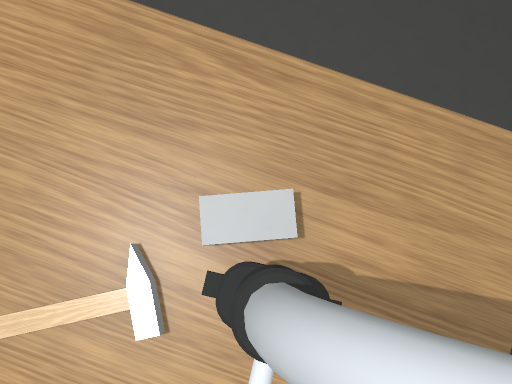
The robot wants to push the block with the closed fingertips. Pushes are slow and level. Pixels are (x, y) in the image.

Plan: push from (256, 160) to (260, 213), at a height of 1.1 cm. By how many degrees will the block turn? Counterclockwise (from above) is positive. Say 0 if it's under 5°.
-24
